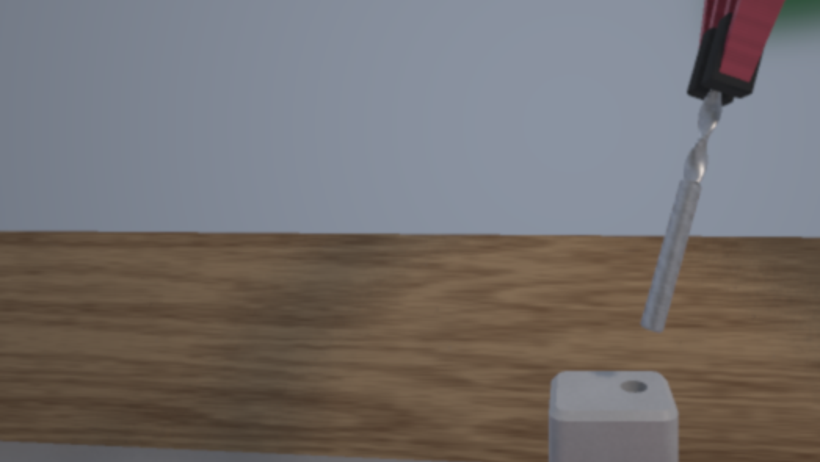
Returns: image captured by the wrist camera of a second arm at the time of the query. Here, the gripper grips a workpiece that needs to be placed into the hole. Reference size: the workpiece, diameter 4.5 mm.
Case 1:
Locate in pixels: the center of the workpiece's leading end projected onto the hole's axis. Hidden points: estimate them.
(634, 326)
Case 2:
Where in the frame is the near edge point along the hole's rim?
(633, 392)
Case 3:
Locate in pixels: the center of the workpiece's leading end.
(651, 329)
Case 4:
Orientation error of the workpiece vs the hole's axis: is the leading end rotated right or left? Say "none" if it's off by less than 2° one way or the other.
left
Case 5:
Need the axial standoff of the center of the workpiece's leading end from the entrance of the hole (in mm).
11.7
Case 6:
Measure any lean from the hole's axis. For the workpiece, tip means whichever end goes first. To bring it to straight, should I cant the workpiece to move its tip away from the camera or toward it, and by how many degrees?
Tip away from the camera, 13°
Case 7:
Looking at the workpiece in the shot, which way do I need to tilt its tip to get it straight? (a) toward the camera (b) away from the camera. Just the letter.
b
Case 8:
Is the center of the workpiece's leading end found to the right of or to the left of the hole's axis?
right
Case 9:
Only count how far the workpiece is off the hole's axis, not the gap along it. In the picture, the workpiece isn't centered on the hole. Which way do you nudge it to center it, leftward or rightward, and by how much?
Leftward, 3.2 mm
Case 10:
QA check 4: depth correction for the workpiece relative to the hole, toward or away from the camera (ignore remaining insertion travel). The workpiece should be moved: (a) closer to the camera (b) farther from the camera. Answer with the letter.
b
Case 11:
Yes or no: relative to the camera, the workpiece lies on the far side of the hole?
No
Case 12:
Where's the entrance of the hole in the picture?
(633, 386)
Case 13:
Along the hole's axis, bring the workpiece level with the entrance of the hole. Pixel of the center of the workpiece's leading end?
(650, 390)
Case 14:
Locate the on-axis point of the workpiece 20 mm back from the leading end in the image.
(678, 227)
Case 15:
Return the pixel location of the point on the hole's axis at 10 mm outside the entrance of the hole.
(633, 335)
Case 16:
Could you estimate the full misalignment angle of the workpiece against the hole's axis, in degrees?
20
